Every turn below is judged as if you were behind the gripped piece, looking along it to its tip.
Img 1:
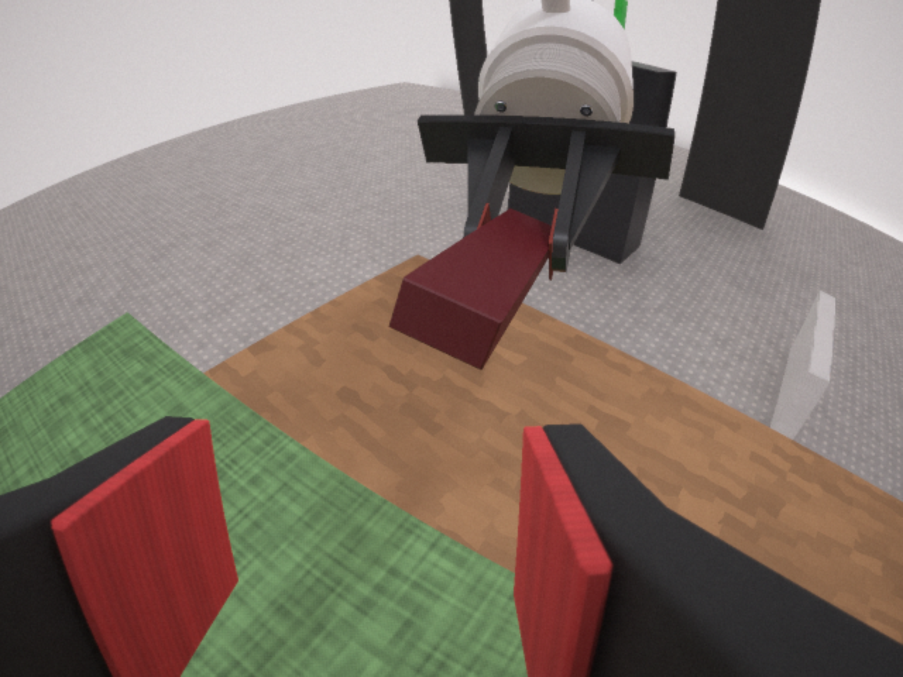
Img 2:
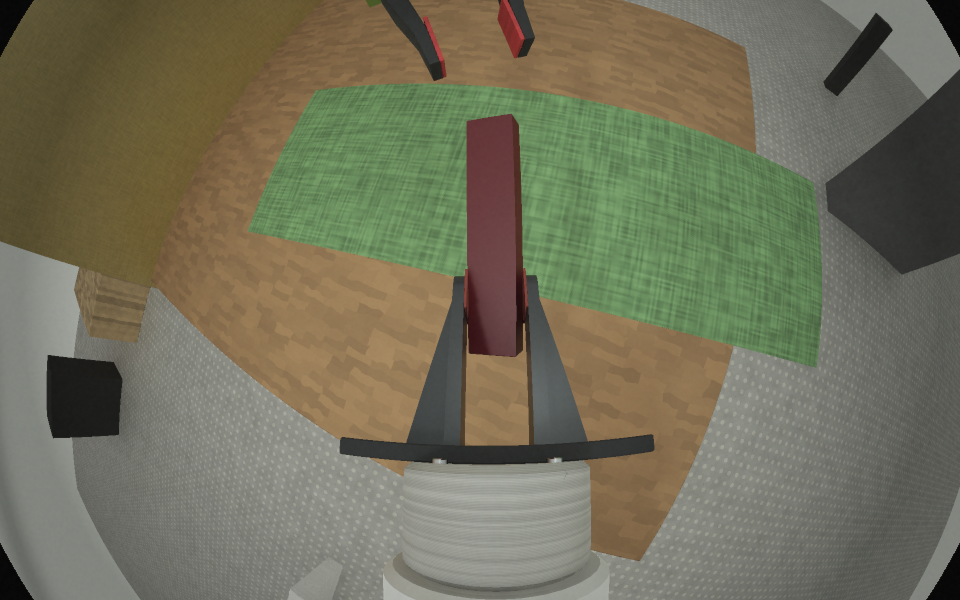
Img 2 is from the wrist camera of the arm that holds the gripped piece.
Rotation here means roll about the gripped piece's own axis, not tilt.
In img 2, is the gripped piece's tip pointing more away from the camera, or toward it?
away

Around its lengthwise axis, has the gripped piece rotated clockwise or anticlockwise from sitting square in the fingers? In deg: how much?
anticlockwise, 18 degrees

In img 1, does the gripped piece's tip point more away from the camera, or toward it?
toward

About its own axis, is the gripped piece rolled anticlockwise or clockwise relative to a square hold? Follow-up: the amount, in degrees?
anticlockwise, 18 degrees
